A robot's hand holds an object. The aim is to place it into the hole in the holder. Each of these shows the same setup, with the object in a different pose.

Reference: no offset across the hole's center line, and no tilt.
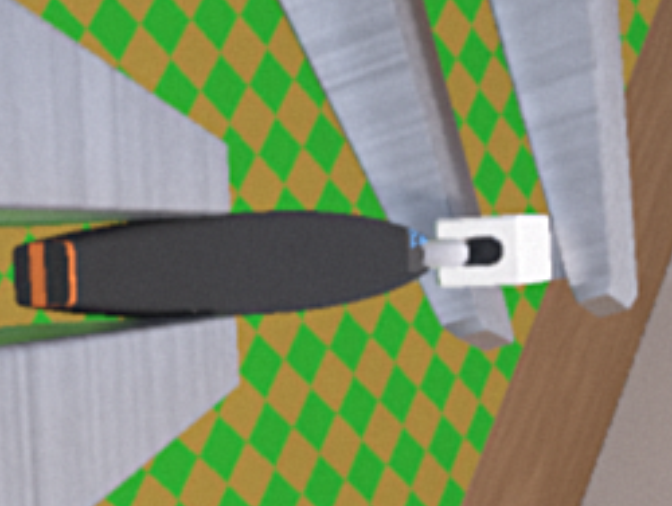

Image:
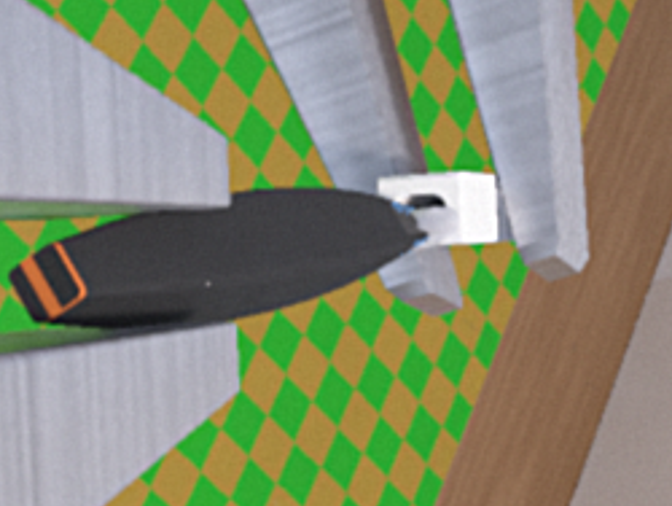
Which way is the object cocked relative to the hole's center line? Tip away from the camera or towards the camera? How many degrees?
0°
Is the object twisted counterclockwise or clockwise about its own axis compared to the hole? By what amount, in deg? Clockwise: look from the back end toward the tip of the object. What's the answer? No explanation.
29° counterclockwise
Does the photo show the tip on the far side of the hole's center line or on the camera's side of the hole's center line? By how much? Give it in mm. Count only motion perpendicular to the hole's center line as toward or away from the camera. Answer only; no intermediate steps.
3 mm to the camera's side
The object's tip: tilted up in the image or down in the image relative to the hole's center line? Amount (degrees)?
2° up
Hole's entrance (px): x=419, y=209
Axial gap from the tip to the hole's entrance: 4 mm

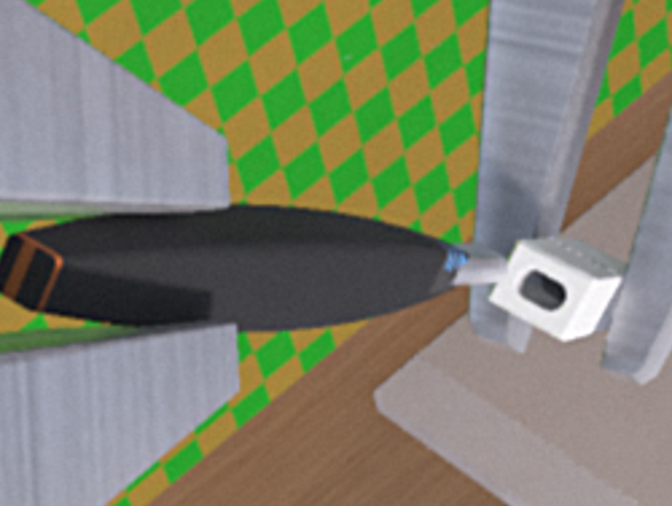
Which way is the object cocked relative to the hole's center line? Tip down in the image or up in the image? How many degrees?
1° down
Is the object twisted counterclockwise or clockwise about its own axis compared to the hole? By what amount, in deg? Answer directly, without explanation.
2° counterclockwise
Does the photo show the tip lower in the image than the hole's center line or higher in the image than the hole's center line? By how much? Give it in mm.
2 mm higher
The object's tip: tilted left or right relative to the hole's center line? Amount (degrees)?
4° right
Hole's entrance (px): x=540, y=289
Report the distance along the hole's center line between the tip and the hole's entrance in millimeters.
Unclear from nearly end-on: about 1 to 19 mm. A look from the side would help.
